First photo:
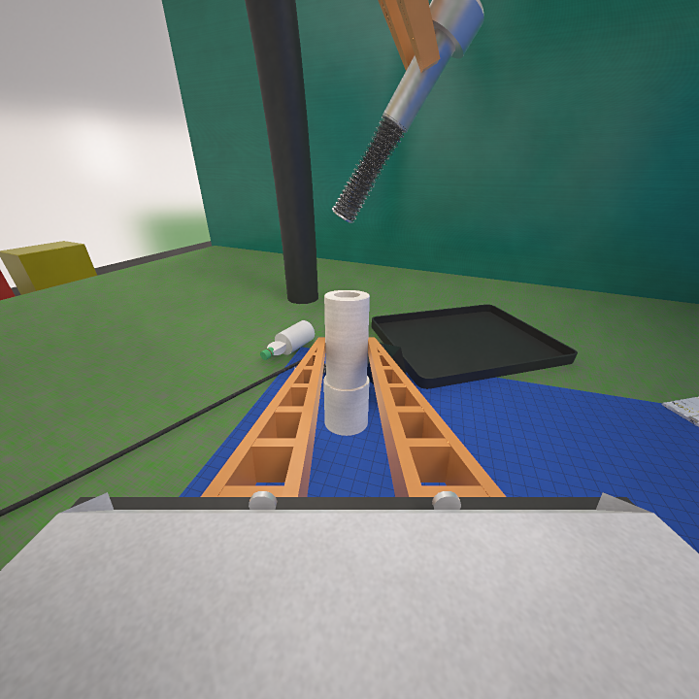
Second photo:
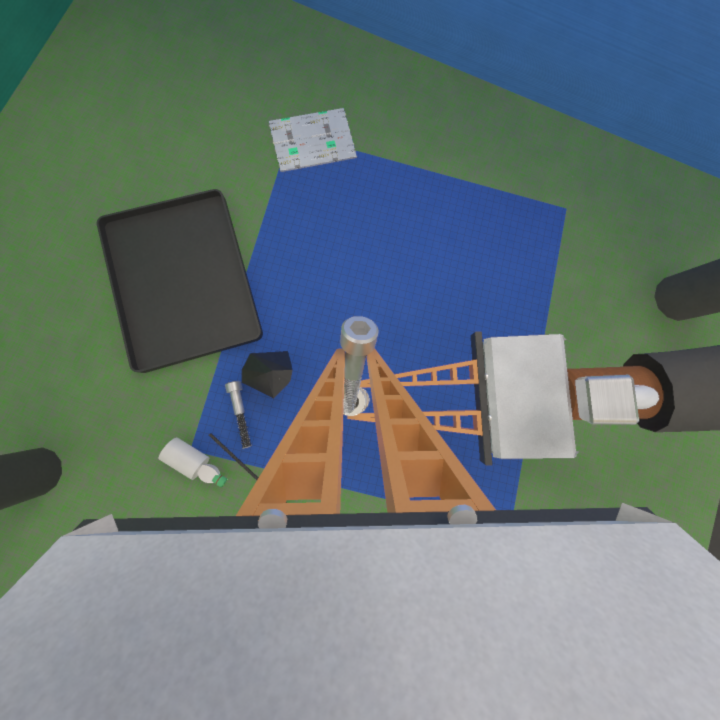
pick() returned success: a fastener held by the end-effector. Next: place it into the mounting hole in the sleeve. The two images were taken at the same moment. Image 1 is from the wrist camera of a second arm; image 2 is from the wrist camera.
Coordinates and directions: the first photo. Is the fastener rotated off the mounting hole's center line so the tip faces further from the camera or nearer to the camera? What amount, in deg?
12° further
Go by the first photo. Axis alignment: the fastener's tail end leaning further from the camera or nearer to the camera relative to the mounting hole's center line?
Nearer
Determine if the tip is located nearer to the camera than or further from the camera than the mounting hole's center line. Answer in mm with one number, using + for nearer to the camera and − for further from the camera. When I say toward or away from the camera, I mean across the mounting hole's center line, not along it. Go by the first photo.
0.0
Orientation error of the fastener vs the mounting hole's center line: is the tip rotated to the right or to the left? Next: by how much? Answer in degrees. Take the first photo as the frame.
31° left
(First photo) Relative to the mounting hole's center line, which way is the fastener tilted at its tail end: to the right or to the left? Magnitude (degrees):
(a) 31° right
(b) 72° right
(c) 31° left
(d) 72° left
a
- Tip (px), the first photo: (342, 216)
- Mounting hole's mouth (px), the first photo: (347, 294)
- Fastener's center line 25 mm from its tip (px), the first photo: (372, 162)
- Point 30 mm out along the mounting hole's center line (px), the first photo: (347, 232)
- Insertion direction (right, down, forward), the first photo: [0.00, 0.92, 0.39]
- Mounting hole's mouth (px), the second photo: (350, 401)
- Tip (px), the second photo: (346, 406)
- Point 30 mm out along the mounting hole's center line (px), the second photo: (347, 402)
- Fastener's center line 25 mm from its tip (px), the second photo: (350, 387)
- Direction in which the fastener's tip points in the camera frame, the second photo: [-0.10, 0.61, 0.78]
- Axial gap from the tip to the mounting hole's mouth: 36.9 mm
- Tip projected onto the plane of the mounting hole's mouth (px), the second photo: (351, 404)
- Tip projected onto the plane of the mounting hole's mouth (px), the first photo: (342, 294)
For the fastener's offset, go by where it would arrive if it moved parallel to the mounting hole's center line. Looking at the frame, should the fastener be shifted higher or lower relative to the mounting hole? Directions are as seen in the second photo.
Higher
